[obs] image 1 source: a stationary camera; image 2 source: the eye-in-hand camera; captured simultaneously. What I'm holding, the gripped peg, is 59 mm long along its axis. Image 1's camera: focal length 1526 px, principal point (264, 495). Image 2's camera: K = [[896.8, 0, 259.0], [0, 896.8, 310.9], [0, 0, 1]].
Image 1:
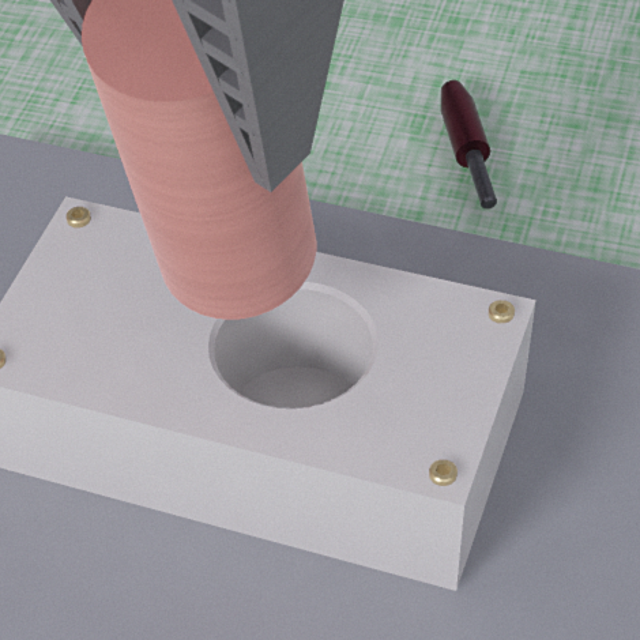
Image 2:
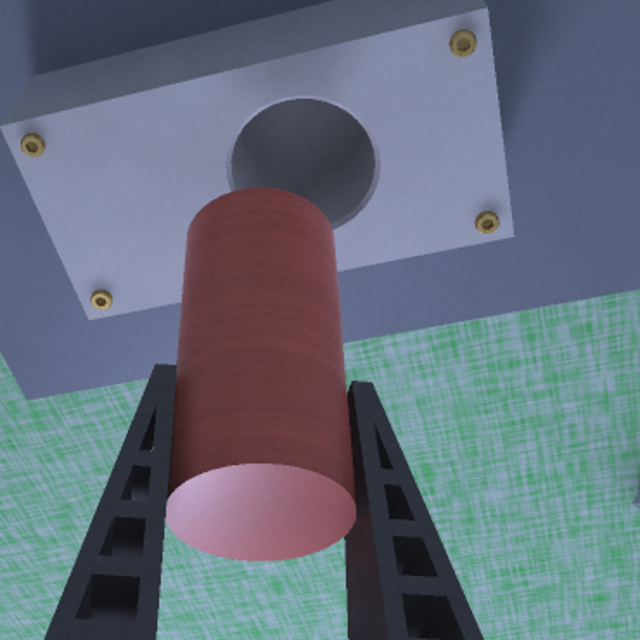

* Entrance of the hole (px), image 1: (292, 343)
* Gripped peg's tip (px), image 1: (237, 251)
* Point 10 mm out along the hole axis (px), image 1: (291, 307)
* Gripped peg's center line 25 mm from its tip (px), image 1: (215, 167)
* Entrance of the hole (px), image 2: (302, 169)
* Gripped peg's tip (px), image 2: (260, 244)
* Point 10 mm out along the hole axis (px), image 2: (302, 191)
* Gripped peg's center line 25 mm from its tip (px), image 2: (260, 342)
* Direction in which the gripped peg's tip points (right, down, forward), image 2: [0.00, -0.74, 0.68]
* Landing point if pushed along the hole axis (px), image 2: (264, 186)
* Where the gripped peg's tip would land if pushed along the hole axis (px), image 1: (245, 340)

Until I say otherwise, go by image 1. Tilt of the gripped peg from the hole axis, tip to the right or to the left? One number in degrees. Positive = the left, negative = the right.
-5

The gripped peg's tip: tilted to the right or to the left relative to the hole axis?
Right

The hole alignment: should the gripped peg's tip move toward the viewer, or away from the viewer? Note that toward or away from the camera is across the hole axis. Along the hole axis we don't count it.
Toward

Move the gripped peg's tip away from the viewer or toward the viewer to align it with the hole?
Toward

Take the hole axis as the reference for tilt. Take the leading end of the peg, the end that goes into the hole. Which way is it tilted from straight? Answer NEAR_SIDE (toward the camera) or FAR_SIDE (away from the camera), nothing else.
FAR_SIDE

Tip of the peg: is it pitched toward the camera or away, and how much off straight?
Away, 11°

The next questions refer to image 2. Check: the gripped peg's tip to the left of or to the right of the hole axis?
Left

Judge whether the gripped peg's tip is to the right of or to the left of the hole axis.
Left

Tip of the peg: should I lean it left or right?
Right.

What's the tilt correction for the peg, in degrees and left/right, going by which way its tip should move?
2° right
